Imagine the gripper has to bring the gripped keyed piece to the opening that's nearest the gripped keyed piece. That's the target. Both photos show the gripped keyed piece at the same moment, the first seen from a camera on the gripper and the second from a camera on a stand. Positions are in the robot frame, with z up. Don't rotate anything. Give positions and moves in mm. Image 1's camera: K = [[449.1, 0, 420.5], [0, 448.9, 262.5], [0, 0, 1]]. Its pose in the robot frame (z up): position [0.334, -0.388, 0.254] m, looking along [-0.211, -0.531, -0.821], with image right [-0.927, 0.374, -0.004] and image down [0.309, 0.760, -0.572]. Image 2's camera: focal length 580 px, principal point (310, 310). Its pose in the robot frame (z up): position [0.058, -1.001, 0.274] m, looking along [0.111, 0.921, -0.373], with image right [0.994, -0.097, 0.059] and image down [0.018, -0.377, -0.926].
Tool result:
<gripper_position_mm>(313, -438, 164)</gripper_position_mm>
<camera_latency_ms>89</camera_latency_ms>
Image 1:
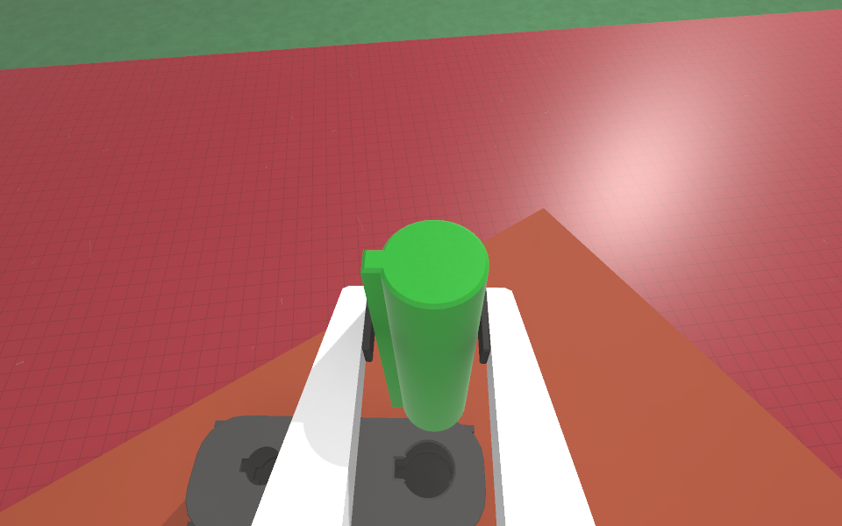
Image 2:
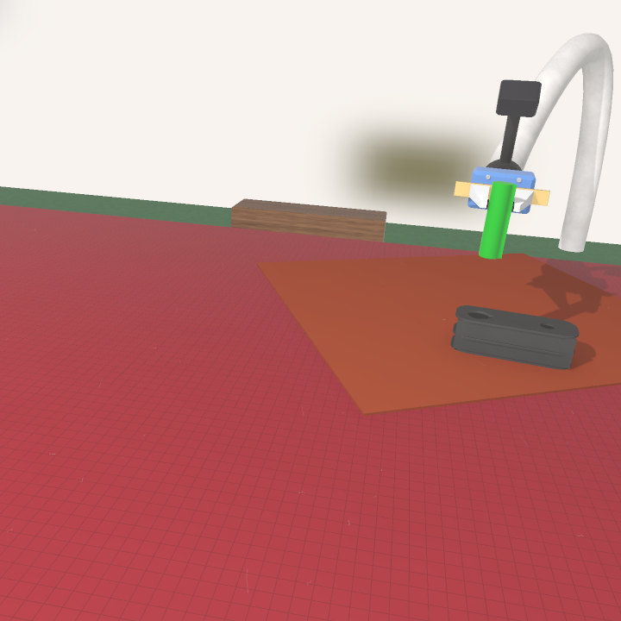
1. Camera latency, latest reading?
89 ms
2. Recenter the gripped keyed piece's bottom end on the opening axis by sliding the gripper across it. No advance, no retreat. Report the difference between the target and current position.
(4, 7, 0)
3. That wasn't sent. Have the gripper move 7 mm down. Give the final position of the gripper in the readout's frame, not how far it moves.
(313, -438, 157)
